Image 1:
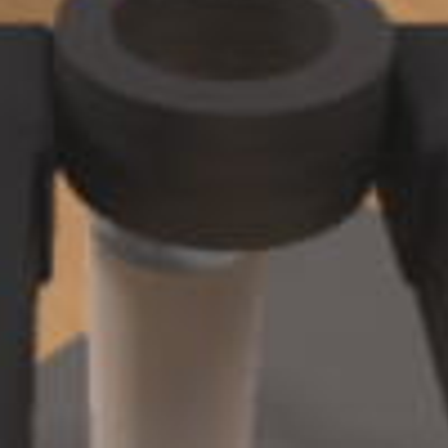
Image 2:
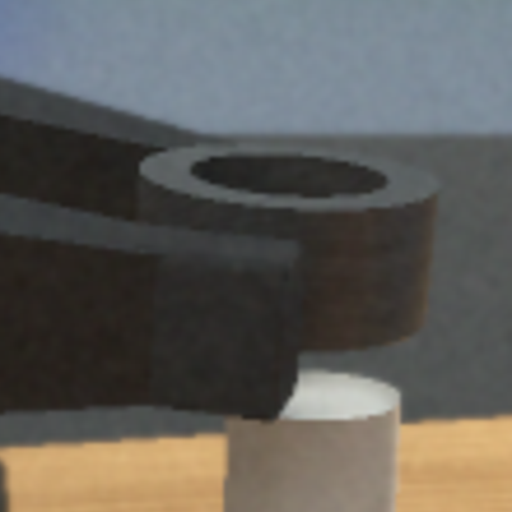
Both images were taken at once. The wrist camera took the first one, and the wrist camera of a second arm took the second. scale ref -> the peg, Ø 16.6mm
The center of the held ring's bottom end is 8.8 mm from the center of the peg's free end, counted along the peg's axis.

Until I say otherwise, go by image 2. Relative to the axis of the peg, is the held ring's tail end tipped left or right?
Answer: Right
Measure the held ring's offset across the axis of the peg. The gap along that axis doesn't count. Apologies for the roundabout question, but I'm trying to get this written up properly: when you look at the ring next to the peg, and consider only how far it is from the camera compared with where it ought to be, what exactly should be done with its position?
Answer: Move it farther from the camera
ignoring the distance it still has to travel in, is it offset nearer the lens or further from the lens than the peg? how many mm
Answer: nearer the lens, 2.5 mm
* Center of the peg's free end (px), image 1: (175, 209)
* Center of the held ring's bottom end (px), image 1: (214, 153)
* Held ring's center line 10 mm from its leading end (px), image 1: (220, 52)
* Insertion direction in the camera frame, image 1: [0.02, 0.84, 0.55]
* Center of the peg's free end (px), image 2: (313, 395)
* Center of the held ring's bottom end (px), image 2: (278, 310)
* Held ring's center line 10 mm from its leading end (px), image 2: (286, 205)
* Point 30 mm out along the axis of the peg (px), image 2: (324, 79)
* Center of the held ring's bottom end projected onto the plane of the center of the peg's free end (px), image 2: (276, 401)
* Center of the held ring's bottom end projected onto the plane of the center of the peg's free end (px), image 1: (211, 231)
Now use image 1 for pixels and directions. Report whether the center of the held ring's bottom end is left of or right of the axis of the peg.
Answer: Right
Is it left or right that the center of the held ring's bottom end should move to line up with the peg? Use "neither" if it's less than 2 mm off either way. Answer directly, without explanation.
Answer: Left
